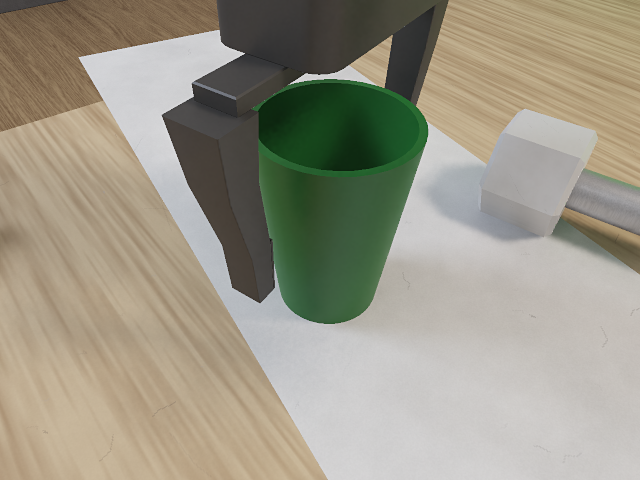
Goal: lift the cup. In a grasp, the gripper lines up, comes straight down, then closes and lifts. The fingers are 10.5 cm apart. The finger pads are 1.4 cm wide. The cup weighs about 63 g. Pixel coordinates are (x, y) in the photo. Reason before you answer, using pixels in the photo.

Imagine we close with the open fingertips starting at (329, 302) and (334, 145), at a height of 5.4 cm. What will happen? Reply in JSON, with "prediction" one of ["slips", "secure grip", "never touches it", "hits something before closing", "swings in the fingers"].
Way in: clear.
The fingers overlap it by 4.4 cm from their tips.
Width at the pads: 6.7 cm
Once gripped, the pads press on it about 5° from head-on.
Weight: about 63 g
Center of mass: (331, 218), 0.0 cm horizontally from the middle of where it's gripped
The pads can hold that.
Answer: {"prediction": "secure grip"}
